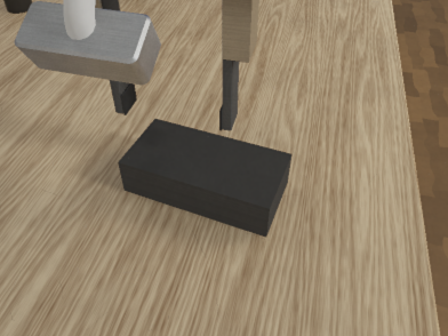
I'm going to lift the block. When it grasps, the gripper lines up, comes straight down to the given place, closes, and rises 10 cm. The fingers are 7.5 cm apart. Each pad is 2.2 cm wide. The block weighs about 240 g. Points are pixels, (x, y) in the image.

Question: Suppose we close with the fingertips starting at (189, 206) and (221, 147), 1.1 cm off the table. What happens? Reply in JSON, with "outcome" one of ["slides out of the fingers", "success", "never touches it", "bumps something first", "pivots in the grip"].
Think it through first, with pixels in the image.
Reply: Way in: clear.
The fingers overlap it by 2.3 cm from their tips.
Width at the pads: 6.2 cm
Once gripped, the pads press on it head-on.
Weight: about 240 g
Center of mass: (205, 172), 0.2 cm horizontally from the middle of where it's gripped
The pads can hold that.
Answer: {"outcome": "success"}
